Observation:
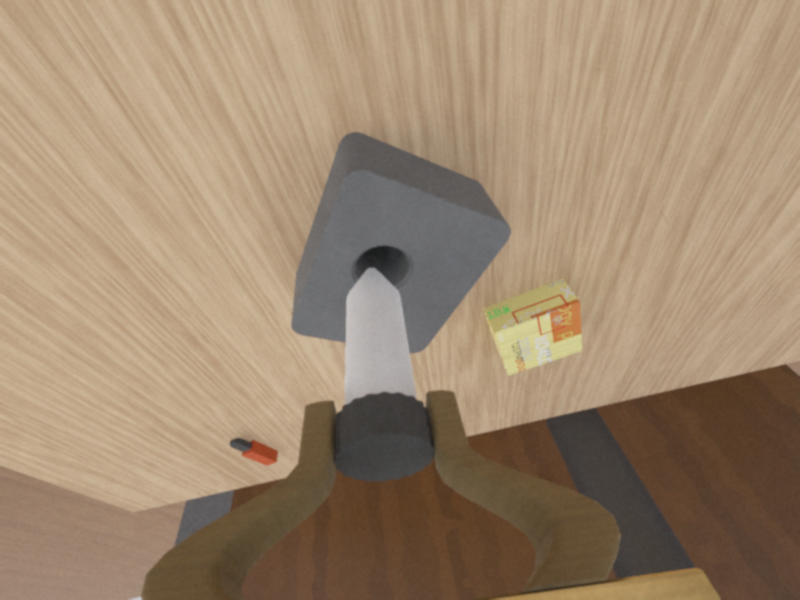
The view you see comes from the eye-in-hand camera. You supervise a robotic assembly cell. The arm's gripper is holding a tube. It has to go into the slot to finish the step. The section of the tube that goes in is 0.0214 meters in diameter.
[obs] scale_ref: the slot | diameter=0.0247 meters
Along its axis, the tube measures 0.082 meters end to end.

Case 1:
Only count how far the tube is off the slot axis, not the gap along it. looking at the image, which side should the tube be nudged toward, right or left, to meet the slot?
right
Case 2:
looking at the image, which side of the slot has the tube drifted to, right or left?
left
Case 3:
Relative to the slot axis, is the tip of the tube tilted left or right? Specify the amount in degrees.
Right, 2.2°
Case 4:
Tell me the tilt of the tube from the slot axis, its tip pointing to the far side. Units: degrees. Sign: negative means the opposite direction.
3.9
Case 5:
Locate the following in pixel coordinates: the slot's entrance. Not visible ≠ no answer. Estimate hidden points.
(382,270)
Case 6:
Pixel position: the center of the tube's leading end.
(371,272)
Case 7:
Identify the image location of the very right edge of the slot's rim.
(409,266)
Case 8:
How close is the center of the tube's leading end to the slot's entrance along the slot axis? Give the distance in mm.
2.2 mm
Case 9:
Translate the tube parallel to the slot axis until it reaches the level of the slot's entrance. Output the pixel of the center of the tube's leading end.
(371,269)
